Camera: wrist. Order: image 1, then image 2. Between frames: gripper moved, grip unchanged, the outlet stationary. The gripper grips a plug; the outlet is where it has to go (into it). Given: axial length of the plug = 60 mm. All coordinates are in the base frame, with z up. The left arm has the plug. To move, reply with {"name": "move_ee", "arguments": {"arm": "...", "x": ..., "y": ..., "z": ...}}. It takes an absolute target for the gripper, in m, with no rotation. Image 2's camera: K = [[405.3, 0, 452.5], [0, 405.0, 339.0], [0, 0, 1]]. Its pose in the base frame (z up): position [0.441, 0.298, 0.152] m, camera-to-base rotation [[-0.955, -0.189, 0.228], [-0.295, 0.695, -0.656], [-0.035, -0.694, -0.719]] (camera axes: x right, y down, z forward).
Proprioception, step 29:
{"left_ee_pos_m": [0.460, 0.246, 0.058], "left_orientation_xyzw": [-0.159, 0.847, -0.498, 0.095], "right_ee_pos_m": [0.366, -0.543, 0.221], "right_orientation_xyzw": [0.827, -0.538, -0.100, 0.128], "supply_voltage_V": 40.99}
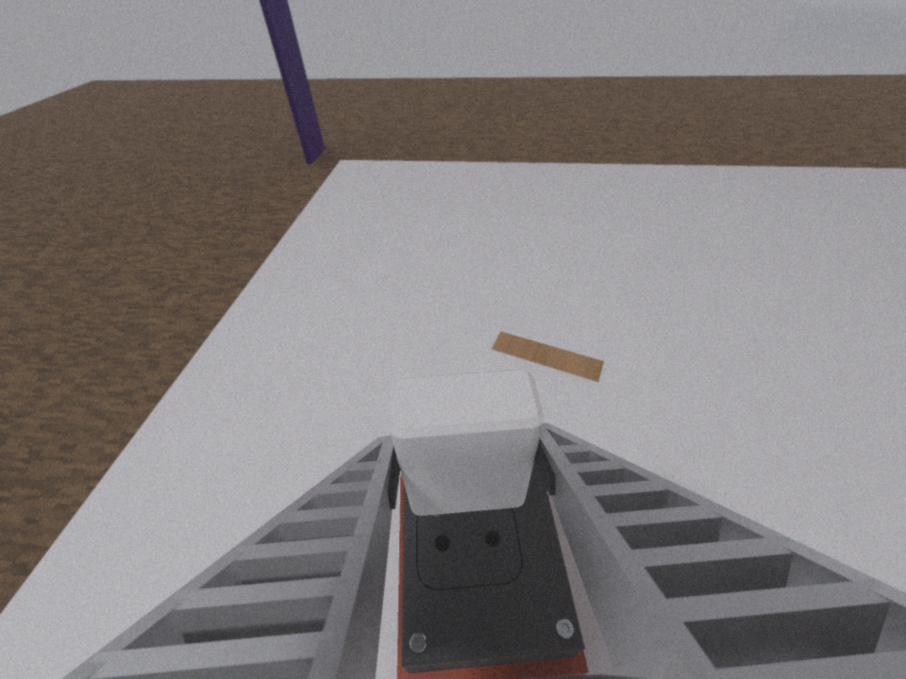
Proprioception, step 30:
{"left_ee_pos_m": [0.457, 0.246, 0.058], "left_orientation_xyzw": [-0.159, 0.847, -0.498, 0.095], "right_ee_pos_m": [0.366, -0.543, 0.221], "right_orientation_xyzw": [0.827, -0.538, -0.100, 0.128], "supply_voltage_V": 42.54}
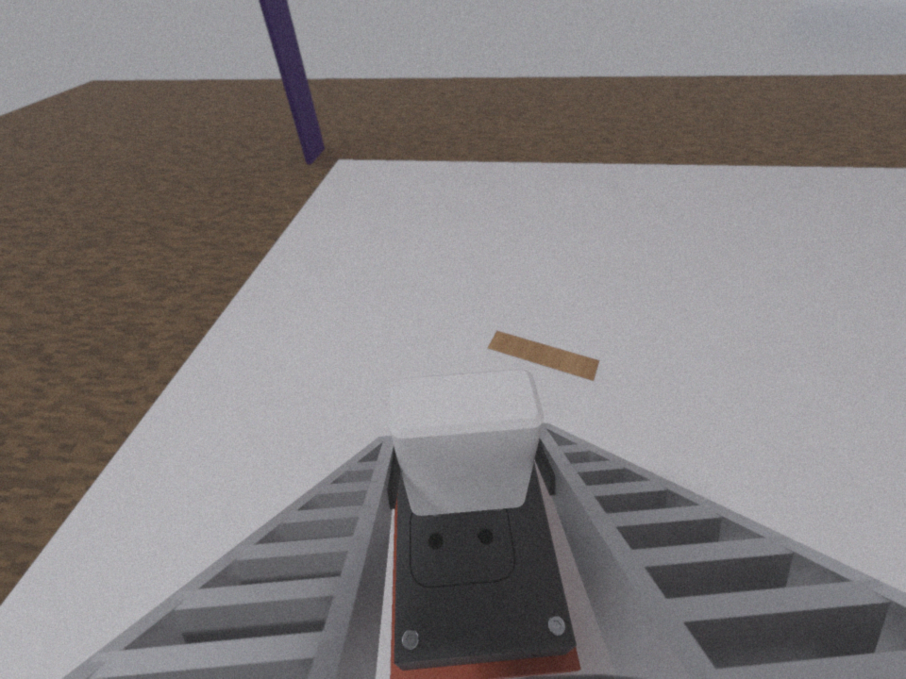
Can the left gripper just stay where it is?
{"name": "move_ee", "arguments": {"arm": "left", "x": 0.457, "y": 0.246, "z": 0.058}}
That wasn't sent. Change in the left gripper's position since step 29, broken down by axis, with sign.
[-0.003, 0.000, 0.000]
